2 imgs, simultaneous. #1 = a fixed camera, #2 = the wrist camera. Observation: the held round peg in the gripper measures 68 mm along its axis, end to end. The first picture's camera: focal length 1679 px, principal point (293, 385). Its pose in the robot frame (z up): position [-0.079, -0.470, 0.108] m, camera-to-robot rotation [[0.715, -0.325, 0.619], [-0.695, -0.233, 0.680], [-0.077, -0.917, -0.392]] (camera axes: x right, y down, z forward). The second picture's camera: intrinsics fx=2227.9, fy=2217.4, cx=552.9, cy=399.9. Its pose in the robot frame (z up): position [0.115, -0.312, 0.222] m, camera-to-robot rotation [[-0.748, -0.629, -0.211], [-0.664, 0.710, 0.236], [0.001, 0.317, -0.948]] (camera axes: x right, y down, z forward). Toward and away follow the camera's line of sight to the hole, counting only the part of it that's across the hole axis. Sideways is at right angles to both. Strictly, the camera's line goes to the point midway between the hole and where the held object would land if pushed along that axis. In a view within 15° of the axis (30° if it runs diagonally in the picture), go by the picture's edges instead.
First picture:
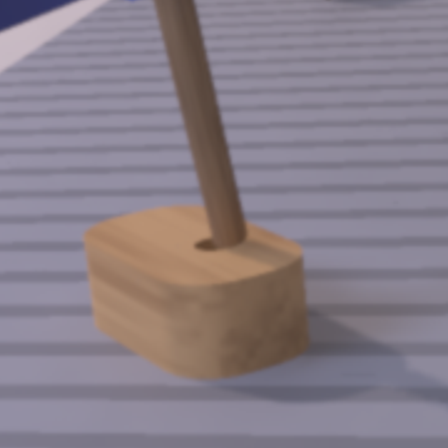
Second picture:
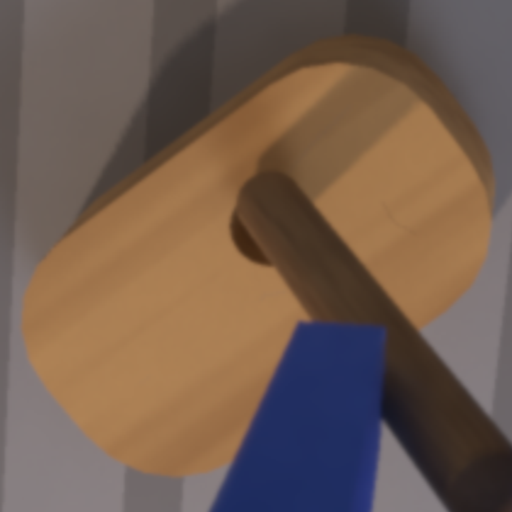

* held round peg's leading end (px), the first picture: (230, 237)
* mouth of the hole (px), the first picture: (215, 244)
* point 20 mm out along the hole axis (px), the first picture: (204, 131)
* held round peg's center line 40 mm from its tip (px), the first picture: (182, 37)
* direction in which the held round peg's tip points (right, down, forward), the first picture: [0.16, 0.73, 0.66]
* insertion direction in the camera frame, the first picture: [0.08, 0.92, 0.39]
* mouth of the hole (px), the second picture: (269, 227)
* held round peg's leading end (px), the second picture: (268, 202)
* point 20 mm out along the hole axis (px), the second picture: (241, 284)
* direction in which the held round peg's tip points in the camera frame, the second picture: [-0.33, -0.36, 0.87]
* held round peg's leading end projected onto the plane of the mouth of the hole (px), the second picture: (270, 199)
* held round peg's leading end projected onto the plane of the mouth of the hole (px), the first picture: (231, 243)

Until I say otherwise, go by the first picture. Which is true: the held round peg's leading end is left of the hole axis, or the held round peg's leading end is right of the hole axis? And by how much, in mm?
right, 3 mm

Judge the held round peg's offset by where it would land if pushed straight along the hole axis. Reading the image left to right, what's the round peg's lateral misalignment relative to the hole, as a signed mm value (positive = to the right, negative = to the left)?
+3 mm

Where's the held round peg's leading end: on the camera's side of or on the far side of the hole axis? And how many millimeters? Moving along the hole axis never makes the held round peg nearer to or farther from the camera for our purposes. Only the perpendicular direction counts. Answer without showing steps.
camera's side, 1 mm

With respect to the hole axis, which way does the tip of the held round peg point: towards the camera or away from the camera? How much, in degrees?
away, 18.5 deg

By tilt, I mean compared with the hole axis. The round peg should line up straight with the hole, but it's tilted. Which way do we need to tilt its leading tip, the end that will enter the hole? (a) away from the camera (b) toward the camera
b

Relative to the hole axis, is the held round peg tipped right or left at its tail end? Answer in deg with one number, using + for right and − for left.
-6.5

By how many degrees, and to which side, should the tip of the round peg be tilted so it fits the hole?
6.5° to the left
